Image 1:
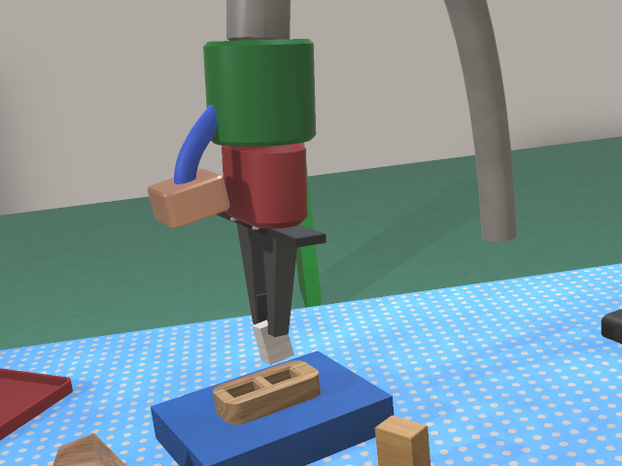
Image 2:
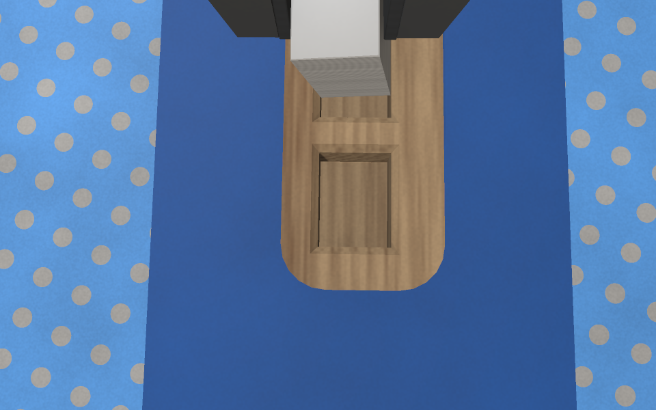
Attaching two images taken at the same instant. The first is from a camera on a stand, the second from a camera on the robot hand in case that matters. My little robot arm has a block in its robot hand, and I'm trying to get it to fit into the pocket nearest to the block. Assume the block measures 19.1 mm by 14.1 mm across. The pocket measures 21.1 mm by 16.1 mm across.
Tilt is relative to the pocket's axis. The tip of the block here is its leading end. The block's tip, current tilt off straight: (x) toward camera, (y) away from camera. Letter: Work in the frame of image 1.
x

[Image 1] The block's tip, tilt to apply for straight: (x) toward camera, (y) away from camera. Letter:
y

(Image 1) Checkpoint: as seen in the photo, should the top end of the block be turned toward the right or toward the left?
right

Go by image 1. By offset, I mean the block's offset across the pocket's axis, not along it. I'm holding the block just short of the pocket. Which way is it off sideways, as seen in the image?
Left.

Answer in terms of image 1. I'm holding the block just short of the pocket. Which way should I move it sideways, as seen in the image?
Right.

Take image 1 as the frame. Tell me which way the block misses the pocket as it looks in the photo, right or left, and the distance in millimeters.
Left, 1 millimeter
